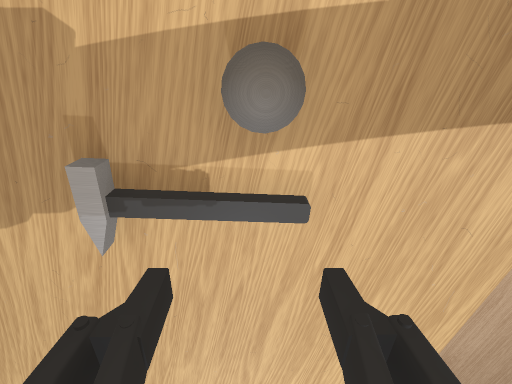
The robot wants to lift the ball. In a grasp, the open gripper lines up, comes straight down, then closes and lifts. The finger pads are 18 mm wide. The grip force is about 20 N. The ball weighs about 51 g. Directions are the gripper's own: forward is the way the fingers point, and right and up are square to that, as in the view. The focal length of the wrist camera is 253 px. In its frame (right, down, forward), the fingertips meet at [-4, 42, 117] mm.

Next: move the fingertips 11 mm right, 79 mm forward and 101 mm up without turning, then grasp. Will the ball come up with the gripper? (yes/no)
no

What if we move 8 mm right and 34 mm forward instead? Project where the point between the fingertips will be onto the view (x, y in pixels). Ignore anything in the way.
[260, 239]

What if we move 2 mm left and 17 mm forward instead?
[243, 258]

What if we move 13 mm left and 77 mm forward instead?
[230, 204]

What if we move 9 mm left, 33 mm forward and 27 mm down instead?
[232, 275]
